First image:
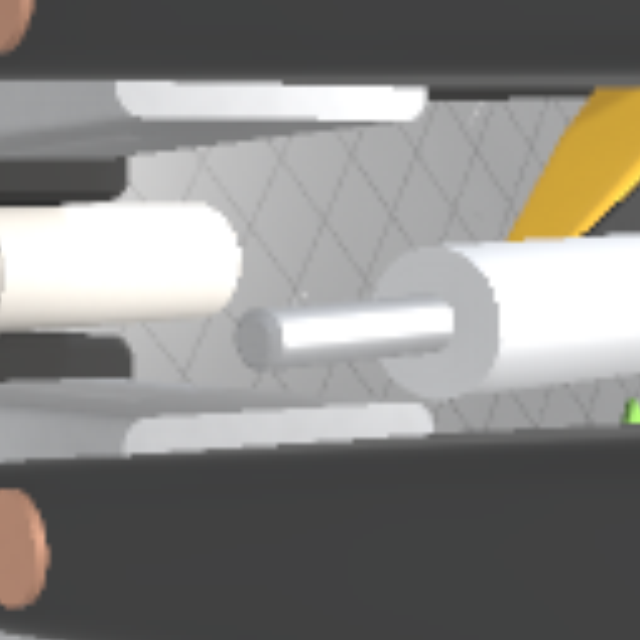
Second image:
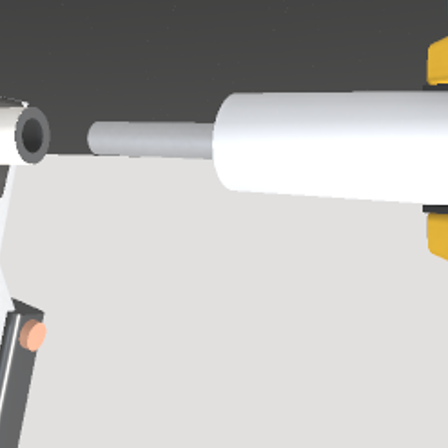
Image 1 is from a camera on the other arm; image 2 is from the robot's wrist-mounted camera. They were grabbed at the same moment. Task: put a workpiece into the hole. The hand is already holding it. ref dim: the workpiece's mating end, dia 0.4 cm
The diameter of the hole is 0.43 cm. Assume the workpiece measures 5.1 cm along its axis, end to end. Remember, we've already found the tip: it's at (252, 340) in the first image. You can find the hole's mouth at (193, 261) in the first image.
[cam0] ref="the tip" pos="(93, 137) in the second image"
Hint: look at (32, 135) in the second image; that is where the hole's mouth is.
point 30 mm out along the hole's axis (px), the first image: (482, 248)
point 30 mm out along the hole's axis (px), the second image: (279, 132)
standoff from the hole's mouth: 5.3 mm
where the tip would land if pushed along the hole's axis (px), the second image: (57, 138)
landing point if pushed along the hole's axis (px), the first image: (195, 345)
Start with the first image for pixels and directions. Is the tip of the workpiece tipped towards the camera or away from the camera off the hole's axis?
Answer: away
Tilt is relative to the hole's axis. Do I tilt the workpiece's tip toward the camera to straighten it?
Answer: Yes.
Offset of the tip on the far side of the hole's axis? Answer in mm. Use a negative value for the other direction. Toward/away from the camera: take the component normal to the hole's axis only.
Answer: 0.3
